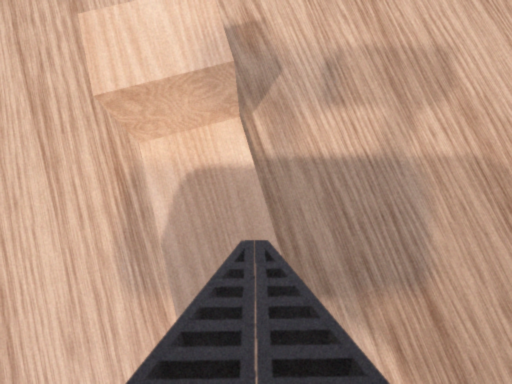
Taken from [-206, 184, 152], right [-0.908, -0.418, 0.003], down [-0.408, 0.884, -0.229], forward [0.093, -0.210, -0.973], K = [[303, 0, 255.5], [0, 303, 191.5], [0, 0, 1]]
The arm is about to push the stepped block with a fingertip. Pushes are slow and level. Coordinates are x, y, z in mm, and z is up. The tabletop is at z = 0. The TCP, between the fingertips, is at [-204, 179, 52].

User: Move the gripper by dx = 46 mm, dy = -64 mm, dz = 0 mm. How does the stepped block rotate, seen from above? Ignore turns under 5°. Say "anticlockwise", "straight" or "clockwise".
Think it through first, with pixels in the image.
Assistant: The push goes from [254, 246] to [215, 43].
In the image, it goes mostly up.
The center of mass is at [197, 161]. Projected to the push's height, it's at [180, 131].
The push's line passes right of the center of mass.
Pushing up, right of the center of mass, turns it counterclockwise.
Answer: anticlockwise
